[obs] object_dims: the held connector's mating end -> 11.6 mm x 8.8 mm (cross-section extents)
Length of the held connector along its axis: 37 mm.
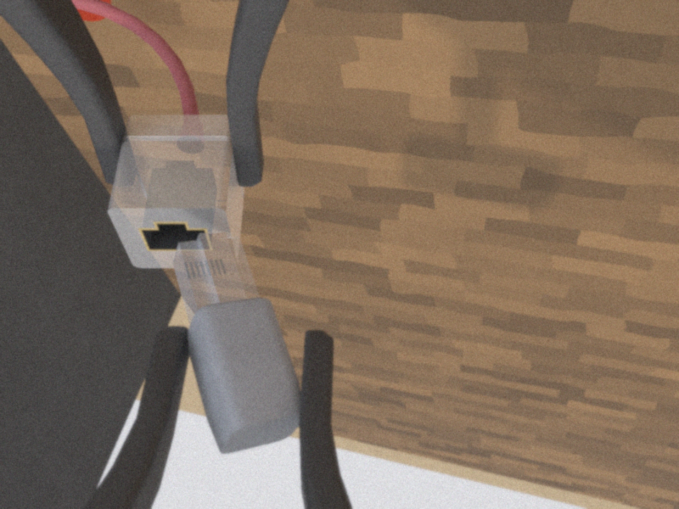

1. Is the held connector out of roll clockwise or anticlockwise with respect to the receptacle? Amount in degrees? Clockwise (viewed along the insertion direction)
Clockwise, 21°
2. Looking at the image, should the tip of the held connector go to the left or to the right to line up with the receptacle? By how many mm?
Left, 6 mm
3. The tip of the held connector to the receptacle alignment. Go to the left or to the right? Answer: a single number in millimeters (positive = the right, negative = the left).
-6
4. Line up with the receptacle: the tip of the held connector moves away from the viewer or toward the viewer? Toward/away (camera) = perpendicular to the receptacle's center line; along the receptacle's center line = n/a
Away
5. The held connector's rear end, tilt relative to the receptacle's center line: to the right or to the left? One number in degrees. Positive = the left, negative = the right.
-20
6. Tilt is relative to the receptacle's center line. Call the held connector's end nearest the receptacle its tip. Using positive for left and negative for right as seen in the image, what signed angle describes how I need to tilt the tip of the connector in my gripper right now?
-20°
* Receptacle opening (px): [176, 239]
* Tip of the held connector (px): [205, 249]
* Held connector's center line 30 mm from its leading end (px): [251, 395]
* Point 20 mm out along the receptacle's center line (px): [162, 333]
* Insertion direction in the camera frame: [0.00, -0.85, 0.53]
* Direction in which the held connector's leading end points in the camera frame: [-0.34, -0.82, 0.45]
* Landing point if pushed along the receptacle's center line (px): [207, 231]
